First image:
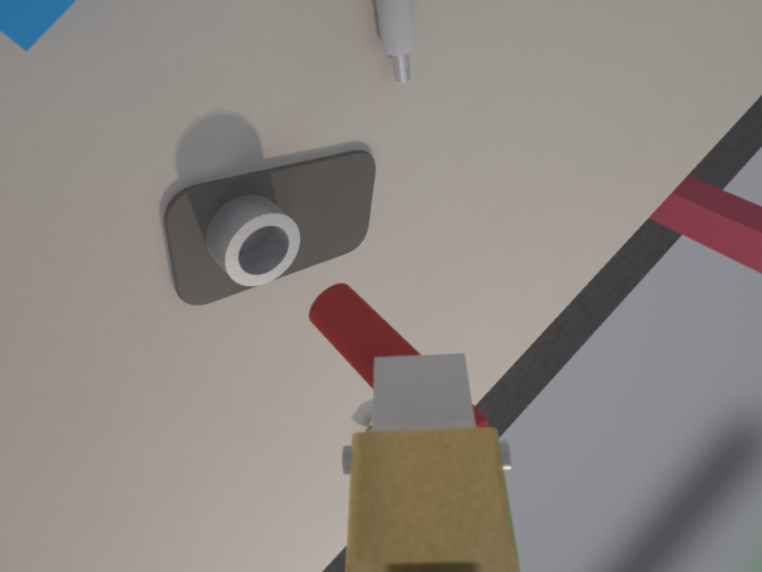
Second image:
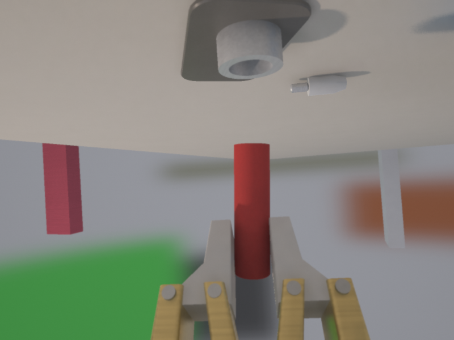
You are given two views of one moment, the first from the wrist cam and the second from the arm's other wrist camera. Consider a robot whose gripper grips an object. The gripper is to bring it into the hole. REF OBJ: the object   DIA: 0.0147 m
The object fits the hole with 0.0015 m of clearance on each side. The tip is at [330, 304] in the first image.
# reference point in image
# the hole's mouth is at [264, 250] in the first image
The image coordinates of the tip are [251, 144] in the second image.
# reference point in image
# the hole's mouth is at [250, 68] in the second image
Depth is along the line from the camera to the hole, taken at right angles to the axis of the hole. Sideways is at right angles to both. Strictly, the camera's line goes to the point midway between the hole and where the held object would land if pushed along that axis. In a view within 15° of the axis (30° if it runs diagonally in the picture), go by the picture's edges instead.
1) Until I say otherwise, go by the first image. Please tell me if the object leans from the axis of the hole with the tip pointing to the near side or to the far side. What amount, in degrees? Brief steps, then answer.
Tip at [330, 304]
20 mm back along its center line: [375, 350]
If it were straight, that would be at [375, 347]
The difference has a component of 2.2 px to the far side
At about 1.85 px/mm, that's 2.2 / 1.85 = 1.2 mm
Its rear end leans asin(1.2 / 20) = 3° that way, so its tip points to the near side
So: 3 degrees to the near side
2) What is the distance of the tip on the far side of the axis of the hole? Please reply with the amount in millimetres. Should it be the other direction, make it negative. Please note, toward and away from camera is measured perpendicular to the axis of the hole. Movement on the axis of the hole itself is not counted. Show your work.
The first image: tip at [330, 304], hole at [264, 250]
The second image: tip at [251, 144], hole at [250, 68]
Let g be the gap along the axis, d the offset away from the first image's camera, and s the offset downward in the first image
s ≈ -2.3 mm
In the first image it looks 23.2 mm out along the axis: 0.7 g + 0.72 d + 0.01 s = 23.2
In the second image it looks -1.7 mm across the axis (right is positive): -0.95 d - 0.3 s = -1.7
Solving: g = 30.6 mm, d = 2.5 mm
So: 2.5
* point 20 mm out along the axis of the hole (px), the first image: [299, 285]
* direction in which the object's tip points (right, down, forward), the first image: [-0.64, -0.58, 0.50]
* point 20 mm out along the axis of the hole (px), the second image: [253, 117]
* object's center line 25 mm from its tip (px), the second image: [251, 205]
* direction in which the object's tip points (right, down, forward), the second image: [0.00, -1.00, 0.02]
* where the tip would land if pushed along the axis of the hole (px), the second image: [246, 71]
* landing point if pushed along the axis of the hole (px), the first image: [273, 249]
